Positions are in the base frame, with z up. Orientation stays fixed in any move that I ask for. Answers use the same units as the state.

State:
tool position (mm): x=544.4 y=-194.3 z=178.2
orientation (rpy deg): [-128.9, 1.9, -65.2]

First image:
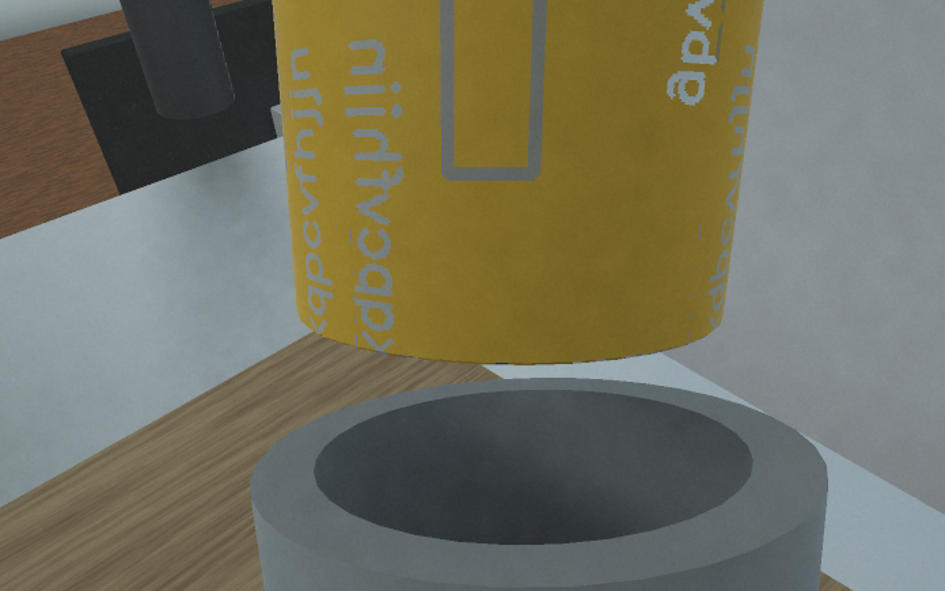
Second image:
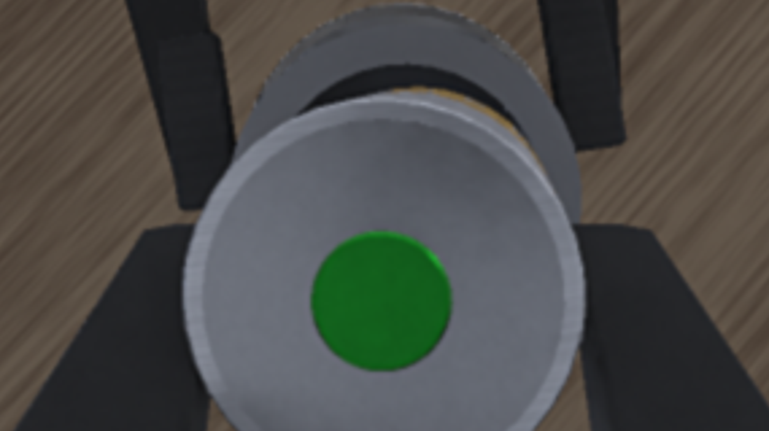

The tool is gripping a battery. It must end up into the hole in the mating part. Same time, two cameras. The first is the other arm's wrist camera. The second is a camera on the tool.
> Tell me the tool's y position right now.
-194.3 mm

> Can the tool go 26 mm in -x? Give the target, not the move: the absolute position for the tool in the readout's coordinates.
x=518.4 y=-194.3 z=178.2
